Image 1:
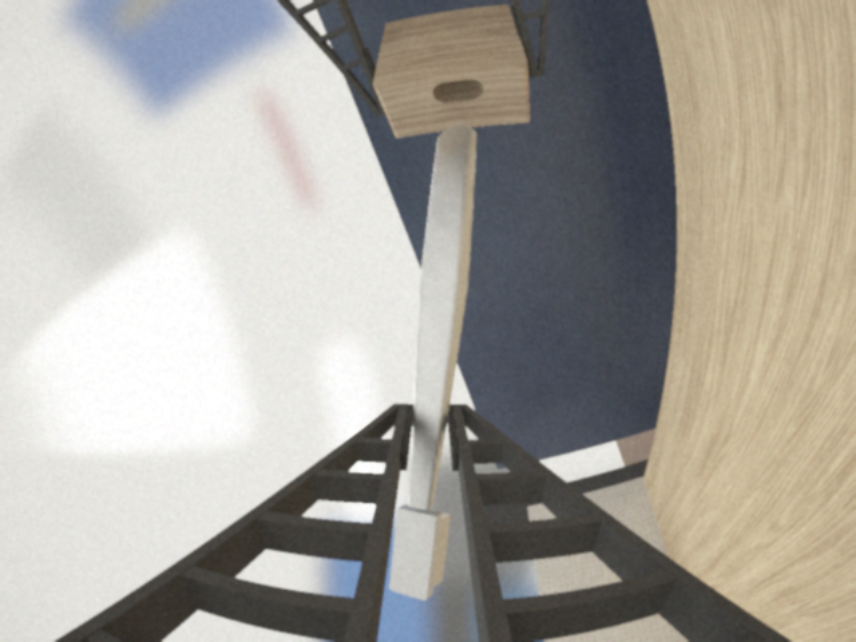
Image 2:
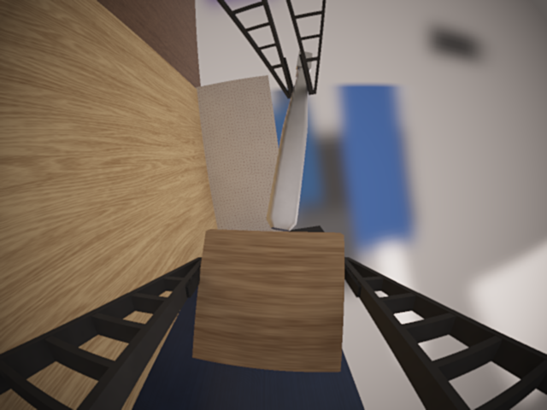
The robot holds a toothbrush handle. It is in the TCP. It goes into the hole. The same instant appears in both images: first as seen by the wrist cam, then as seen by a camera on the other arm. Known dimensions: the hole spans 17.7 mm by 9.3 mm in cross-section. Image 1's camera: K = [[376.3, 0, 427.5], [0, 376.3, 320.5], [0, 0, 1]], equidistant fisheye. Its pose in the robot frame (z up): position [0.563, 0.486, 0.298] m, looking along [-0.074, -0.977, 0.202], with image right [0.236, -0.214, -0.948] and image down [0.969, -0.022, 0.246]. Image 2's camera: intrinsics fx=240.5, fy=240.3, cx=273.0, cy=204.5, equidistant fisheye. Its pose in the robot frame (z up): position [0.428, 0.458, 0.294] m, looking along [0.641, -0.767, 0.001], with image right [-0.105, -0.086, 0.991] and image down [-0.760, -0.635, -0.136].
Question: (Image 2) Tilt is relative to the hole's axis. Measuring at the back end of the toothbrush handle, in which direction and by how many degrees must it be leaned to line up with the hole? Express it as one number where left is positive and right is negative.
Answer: +5°
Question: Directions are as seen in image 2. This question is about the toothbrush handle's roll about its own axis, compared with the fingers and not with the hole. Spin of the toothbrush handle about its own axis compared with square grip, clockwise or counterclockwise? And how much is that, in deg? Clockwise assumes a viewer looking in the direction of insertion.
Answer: 24° counterclockwise
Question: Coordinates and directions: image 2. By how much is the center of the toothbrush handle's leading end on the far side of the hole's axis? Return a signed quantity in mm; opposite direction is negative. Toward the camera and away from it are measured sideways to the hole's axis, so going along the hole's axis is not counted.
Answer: 12.1
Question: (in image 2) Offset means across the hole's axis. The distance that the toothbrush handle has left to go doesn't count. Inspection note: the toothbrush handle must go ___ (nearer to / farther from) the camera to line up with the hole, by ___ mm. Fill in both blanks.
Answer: Nearer to, 12.1 mm
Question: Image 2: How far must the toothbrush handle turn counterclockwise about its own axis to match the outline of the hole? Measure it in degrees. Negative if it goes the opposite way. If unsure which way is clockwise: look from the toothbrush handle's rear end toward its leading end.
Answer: -12
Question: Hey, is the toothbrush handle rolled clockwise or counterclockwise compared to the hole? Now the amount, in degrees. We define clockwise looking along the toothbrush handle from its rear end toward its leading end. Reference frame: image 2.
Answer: 12° counterclockwise
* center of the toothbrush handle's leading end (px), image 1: (457, 129)
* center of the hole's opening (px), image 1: (458, 91)
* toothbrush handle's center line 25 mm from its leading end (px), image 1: (452, 182)
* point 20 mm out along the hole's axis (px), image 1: (460, 128)
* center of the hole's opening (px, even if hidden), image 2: (270, 236)
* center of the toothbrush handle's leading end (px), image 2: (280, 229)
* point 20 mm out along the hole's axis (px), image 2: (273, 191)
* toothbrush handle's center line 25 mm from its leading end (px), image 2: (287, 182)
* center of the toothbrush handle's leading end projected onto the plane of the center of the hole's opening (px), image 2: (279, 243)
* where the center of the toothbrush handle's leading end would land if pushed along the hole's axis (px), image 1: (457, 117)
